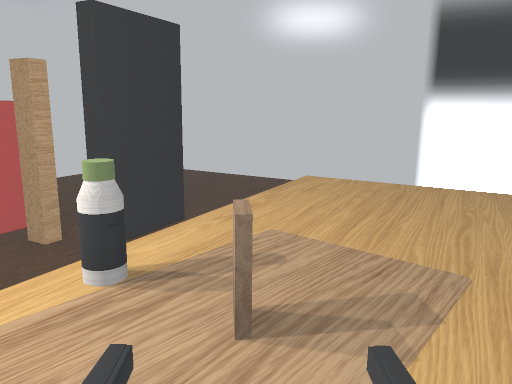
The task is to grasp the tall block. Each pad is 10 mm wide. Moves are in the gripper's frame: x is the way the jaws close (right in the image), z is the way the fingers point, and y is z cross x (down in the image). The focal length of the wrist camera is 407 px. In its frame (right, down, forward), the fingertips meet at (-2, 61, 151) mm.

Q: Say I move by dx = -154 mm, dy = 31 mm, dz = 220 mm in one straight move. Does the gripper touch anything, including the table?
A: No

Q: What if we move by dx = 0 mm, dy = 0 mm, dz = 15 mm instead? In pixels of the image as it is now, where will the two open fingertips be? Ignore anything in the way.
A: (143, 334) and (357, 335)

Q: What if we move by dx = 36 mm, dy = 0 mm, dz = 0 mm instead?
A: (231, 356) and (463, 358)

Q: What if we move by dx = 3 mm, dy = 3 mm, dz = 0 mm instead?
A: (142, 363) and (375, 365)

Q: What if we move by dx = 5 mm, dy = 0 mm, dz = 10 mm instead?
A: (153, 340) and (373, 342)

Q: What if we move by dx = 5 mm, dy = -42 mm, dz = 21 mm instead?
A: (155, 232) and (371, 234)

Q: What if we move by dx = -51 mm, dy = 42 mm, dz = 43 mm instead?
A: (59, 380) and (235, 381)

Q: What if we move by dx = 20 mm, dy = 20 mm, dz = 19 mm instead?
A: (194, 373) and (397, 374)
